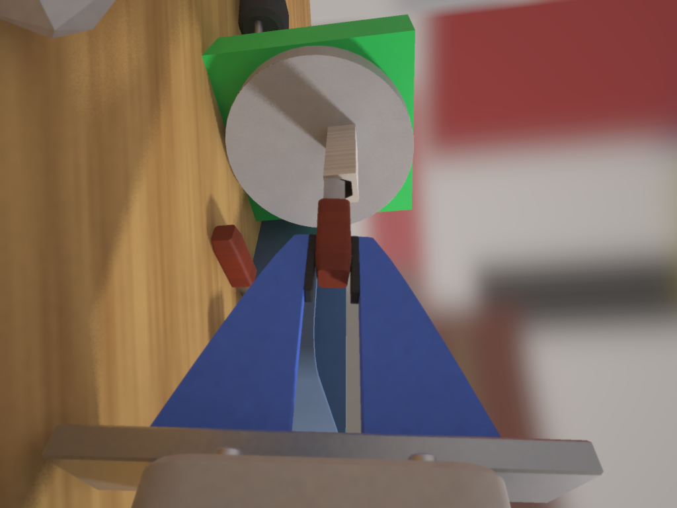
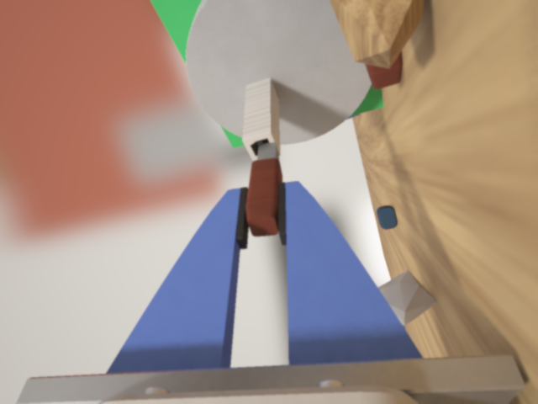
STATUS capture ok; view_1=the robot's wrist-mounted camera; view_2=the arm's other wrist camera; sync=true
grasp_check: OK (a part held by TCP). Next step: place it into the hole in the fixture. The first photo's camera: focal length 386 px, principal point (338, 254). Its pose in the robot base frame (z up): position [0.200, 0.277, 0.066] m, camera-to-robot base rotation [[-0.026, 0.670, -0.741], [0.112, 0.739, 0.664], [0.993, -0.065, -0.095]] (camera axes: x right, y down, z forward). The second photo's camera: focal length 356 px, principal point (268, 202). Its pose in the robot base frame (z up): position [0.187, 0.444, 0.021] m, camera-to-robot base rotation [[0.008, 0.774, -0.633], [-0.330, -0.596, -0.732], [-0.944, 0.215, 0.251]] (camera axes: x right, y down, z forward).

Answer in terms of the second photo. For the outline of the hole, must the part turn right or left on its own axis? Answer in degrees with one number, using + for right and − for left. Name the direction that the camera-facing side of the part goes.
-9
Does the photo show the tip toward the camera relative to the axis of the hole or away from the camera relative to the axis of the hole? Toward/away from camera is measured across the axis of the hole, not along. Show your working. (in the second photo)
The second photo: tip at (268, 151), hole at (261, 148)
The first photo: tip at (334, 186), hole at (341, 189)
Let g be the gap along the axis, d the offset away from the second photo's camera, and s the offset to the right in the second photo
s ≈ 2.9 mm
In the second photo it looks 1.0 mm out along the axis: 0.66 g + 0.75 d - 0.01 s = 1.0
In the first photo it looks -0.9 mm out along the axis: 0.55 g - 0.81 d - 0.18 s = -0.9
Solving: g = 0.6 mm, d = 0.9 mm
Answer: Away
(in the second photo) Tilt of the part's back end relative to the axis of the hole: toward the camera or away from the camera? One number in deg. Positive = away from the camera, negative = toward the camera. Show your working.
Tip at (268, 151)
30 mm back along its center line: (264, 202)
If it were straight, that would be at (269, 208)
The difference has a component of 6.0 px toward the camera
At about 1.85 px/mm, that's 6.0 / 1.85 = 3.2 mm
Its back end leans asin(3.2 / 30) = 6° that way, so its tip points away from the camera
Answer: -6
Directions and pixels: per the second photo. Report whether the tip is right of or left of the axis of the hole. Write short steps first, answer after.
Tip at (268, 151), hole at (261, 148)
Gap along the axis ≈ 0.6 mm
Pushed straight in, it lands at (268, 150)
Its miss has a component of 7.1 px right
Scale that way ≈ 2.48 px/mm
Offset = 7.1 / 2.48 = 2.9 mm
Answer: Right
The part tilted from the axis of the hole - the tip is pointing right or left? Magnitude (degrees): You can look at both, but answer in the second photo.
Right, 3 degrees
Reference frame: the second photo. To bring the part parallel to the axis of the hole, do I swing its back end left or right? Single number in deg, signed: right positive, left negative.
+3
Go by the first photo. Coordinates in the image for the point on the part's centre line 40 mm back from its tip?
(333, 275)
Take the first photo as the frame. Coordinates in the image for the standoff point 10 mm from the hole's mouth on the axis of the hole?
(340, 205)
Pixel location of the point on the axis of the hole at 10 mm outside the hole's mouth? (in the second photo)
(261, 165)
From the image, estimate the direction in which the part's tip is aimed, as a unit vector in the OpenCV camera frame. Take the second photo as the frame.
[0.05, -0.69, 0.72]
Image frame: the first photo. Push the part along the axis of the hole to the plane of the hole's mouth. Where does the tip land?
(334, 185)
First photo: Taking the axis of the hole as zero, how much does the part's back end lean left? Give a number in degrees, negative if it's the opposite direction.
-2
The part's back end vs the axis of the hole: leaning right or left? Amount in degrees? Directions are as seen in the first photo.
Right, 2 degrees
